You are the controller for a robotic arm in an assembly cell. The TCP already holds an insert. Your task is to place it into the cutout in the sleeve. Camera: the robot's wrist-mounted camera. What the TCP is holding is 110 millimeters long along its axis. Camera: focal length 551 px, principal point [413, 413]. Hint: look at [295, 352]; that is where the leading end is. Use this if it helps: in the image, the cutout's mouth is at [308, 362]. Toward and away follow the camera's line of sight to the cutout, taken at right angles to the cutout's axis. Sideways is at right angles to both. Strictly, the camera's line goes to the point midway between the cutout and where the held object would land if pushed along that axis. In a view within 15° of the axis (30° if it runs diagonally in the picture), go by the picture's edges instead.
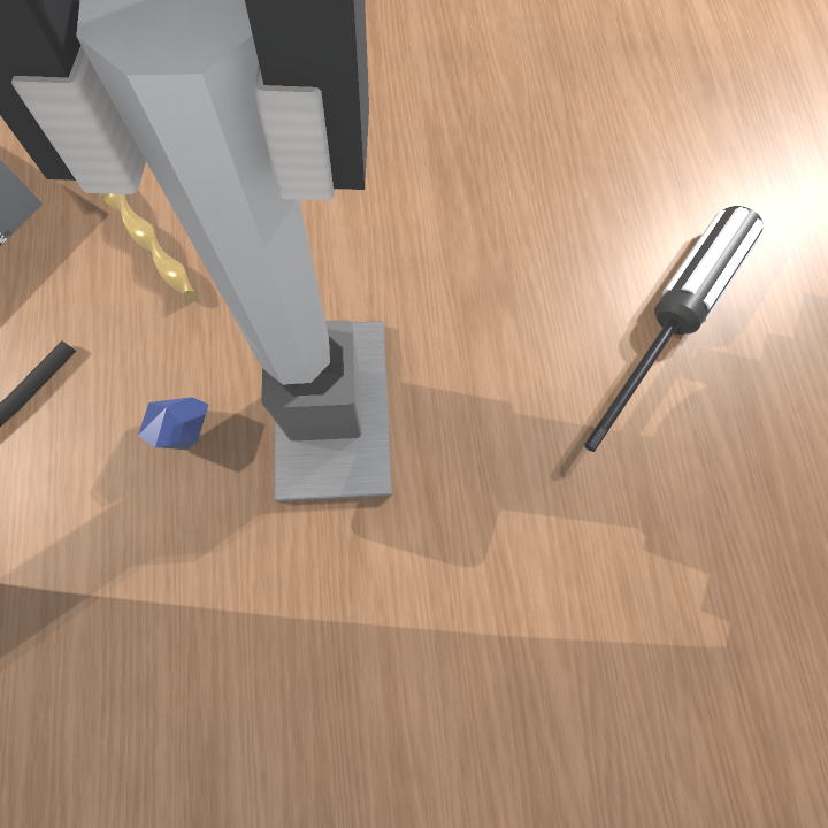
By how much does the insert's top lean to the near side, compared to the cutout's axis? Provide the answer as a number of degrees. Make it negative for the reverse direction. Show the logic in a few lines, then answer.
If it were straight, the insert would be seen about 24° from end-on
It's seen about 24° from end-on
Its top leans 24 - 24 = 0°
So: 0

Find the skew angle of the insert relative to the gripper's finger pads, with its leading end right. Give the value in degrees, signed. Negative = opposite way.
-1

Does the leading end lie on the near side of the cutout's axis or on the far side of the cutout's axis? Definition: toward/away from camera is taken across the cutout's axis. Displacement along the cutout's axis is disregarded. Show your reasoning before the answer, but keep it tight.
Leading end at [295, 352], cutout at [308, 362]
Gap along the axis ≈ 4.0 mm
Pushed straight in, it lands at [297, 356]
Its miss has a component of 9.5 px to the far side
Scale that way ≈ 2.88 px/mm
Offset = 9.5 / 2.88 = 3.3 mm
So: far side

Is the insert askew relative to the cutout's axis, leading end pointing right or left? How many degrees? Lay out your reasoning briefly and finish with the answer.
Leading end at [295, 352]
50 mm back along its center line: [263, 266]
If it were straight, that would be at [260, 269]
The difference has a component of 4.3 px right
At about 4.39 px/mm, that's 4.3 / 4.39 = 1.0 mm
Its top leans asin(1.0 / 50) = 1° that way, so its leading end points left
So: left, 1 degree

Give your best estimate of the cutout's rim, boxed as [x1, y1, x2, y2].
[274, 331, 342, 395]

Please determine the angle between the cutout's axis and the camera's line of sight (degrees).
22 degrees

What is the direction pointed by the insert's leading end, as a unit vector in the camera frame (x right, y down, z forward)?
[-0.06, 0.29, 0.96]
